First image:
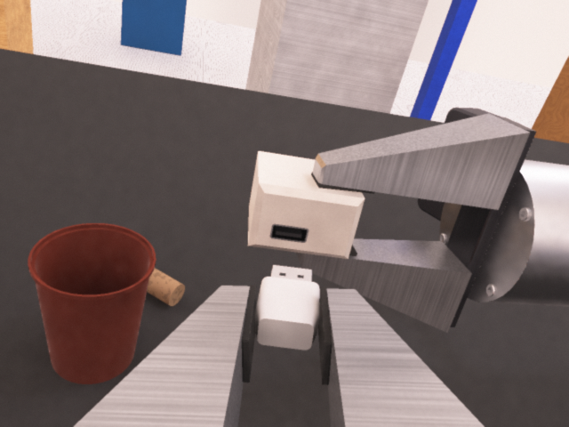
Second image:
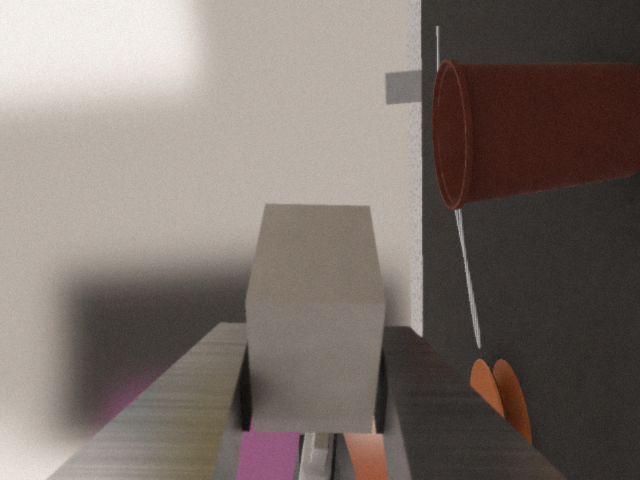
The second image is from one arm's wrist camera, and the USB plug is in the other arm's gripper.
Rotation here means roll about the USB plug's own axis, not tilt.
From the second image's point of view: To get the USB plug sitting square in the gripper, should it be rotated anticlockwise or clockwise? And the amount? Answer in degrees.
clockwise, 5°
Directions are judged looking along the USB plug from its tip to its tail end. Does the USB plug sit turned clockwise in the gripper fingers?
no
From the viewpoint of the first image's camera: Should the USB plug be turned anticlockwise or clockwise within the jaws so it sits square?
anticlockwise
